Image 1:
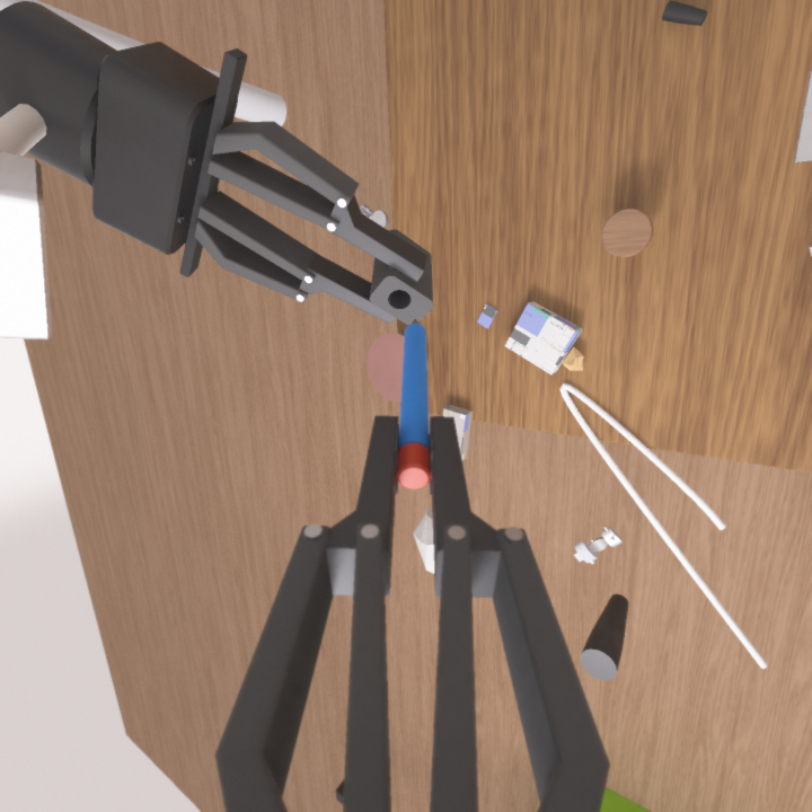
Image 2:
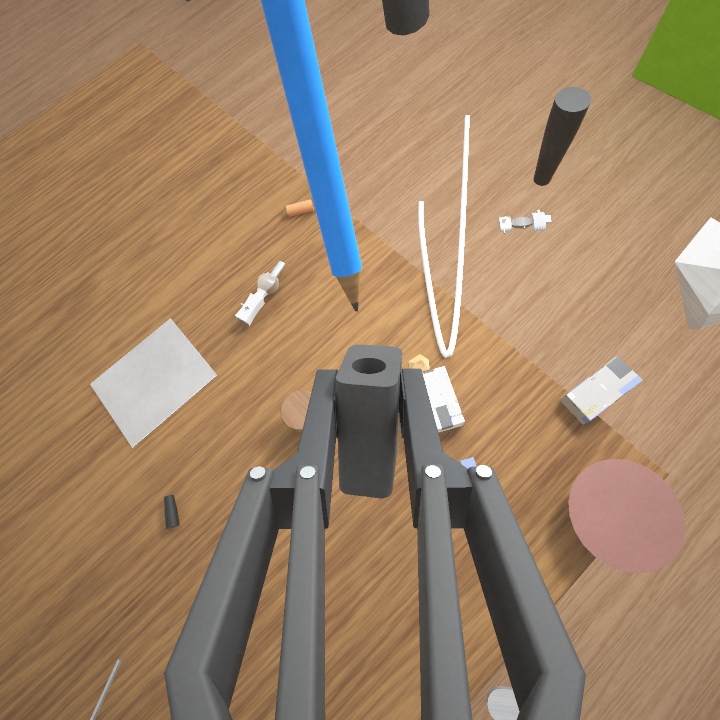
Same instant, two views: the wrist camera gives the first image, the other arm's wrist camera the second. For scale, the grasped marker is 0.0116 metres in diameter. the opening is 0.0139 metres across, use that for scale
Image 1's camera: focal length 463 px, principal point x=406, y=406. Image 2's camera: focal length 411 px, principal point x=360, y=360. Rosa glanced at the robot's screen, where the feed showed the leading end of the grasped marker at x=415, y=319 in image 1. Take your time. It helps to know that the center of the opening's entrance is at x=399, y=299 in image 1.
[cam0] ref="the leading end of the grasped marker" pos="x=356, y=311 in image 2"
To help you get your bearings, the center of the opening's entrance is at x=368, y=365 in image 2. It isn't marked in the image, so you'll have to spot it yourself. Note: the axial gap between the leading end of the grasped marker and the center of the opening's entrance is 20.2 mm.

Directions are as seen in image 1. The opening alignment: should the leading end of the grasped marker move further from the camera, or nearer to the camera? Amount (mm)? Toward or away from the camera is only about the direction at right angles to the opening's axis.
1 mm further

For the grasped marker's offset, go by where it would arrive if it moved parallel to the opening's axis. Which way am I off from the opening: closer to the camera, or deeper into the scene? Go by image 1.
Closer to the camera.

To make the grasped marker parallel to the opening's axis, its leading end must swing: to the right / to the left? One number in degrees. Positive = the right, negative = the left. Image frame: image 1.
-1

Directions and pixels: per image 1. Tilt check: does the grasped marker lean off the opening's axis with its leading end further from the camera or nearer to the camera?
Further

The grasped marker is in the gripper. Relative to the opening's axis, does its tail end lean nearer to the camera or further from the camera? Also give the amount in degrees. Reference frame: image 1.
14 degrees nearer
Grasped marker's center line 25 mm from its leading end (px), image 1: x=415, y=339
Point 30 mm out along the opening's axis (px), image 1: x=398, y=331
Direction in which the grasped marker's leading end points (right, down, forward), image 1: [0.02, -0.57, 0.82]
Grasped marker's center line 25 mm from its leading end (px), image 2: x=342, y=250
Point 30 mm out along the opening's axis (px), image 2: x=369, y=293
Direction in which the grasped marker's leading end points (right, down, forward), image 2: [0.21, 0.82, 0.54]
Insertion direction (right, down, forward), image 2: [0.00, 0.89, 0.45]
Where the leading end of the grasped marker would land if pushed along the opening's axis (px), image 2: x=356, y=356
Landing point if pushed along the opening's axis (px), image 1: x=415, y=299
